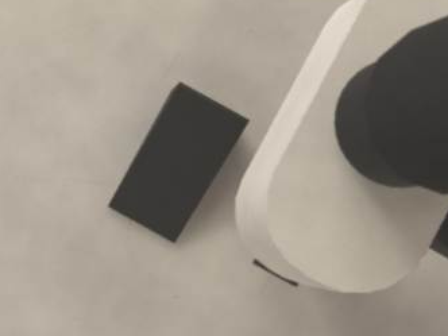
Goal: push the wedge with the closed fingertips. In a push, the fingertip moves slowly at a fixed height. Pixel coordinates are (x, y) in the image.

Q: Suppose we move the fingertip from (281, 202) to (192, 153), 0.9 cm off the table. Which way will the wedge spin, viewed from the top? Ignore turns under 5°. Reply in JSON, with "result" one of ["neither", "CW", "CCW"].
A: {"result": "neither"}
